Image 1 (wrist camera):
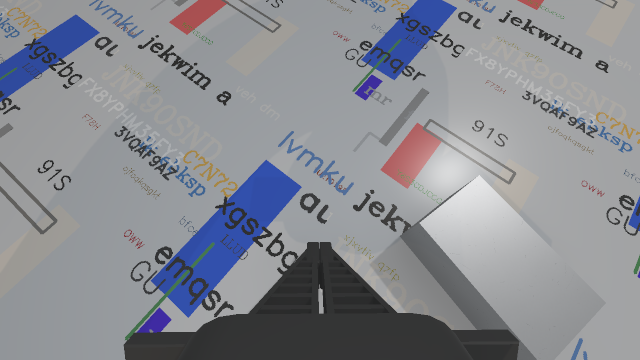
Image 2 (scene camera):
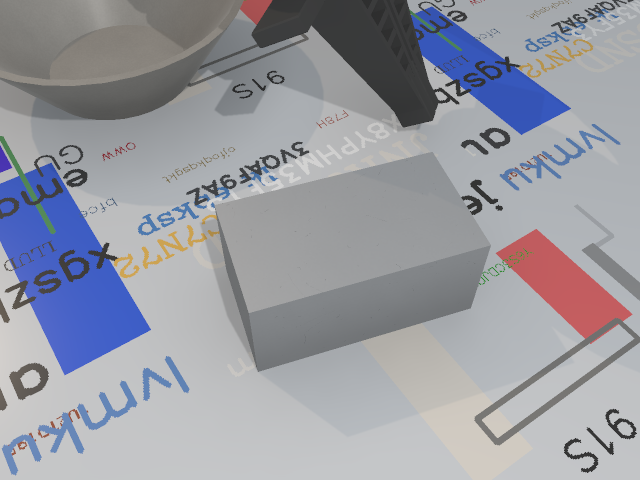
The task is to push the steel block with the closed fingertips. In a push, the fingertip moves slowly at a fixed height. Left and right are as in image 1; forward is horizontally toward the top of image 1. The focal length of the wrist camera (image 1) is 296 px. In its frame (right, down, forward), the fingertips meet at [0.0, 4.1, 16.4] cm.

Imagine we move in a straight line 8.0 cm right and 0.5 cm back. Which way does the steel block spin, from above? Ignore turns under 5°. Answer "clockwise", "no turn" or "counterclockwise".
clockwise
